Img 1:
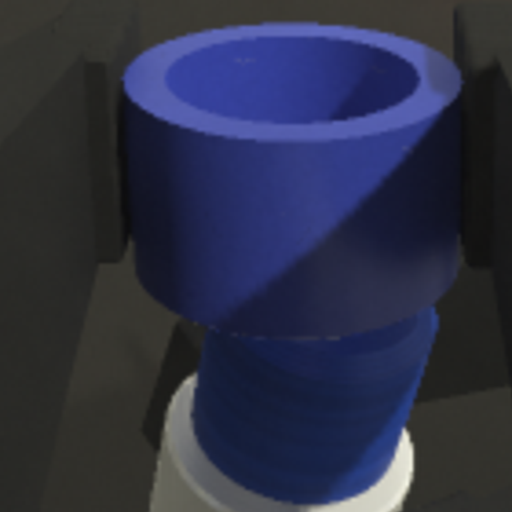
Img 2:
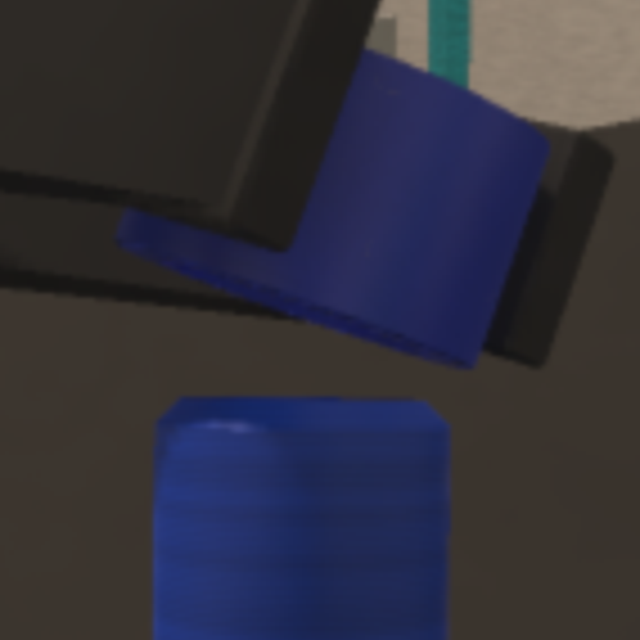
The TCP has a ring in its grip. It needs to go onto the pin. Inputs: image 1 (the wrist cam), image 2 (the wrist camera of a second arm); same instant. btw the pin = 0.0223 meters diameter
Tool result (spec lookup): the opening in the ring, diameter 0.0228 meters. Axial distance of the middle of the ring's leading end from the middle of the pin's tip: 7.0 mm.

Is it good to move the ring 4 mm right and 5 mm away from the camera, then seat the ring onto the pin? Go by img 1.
No. Swing the ring's tail end 13.6 deg right and 12.7 deg toward the camera, pivoting on its leading end. Then make that move, and slide it straight on.
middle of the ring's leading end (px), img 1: (296, 260)
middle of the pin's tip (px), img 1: (331, 288)
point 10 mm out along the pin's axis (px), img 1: (350, 214)
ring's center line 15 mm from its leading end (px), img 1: (293, 114)
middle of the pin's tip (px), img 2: (302, 399)
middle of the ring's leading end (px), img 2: (292, 308)
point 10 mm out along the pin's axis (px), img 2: (305, 266)
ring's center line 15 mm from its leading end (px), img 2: (356, 130)
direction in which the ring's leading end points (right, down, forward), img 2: [-0.32, 0.94, -0.11]
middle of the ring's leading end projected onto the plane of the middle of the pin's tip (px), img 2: (291, 397)
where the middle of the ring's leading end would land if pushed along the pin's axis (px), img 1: (283, 312)
